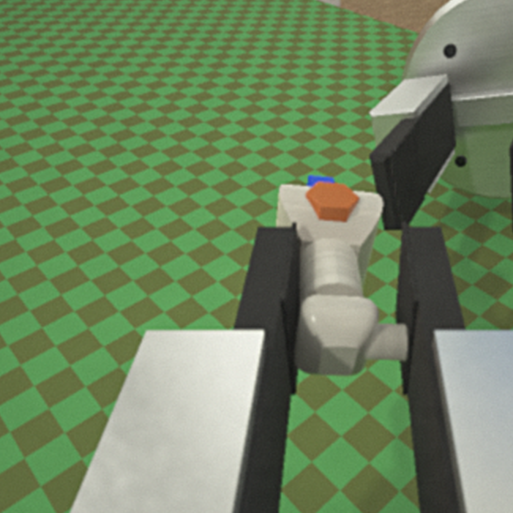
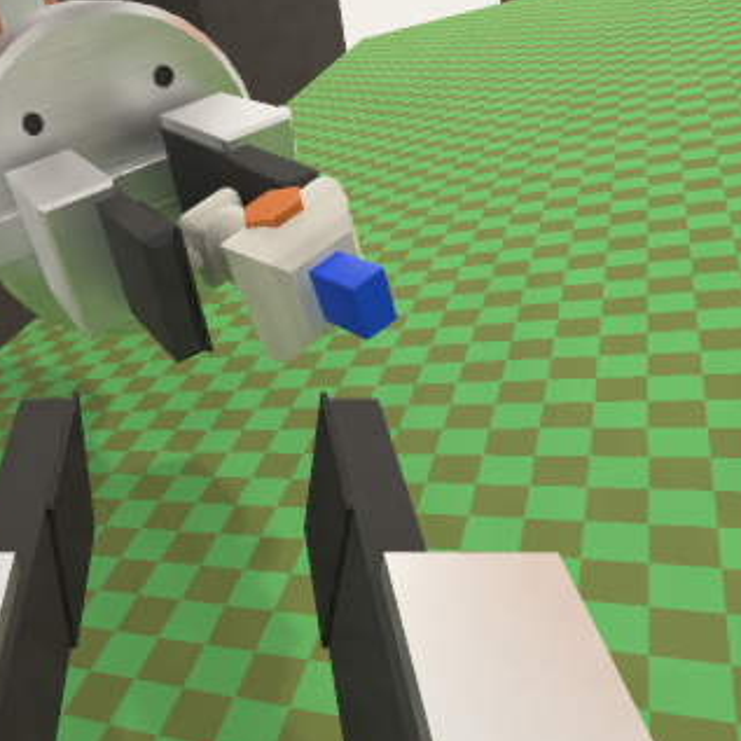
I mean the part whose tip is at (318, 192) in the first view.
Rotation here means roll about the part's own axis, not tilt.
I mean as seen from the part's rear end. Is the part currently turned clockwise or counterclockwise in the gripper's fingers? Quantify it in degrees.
10 degrees clockwise
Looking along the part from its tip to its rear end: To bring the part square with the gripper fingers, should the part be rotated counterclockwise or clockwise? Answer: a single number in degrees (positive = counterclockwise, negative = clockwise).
-10
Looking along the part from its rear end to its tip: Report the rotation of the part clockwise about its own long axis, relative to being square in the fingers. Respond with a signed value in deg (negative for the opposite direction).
10
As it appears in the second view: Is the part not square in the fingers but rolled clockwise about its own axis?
no
